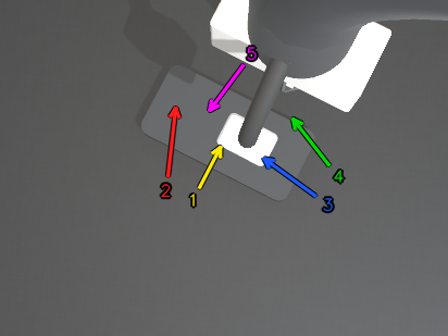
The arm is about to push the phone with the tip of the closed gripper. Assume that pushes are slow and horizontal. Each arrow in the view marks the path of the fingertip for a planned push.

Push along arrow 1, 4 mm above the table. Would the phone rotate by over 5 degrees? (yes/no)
no
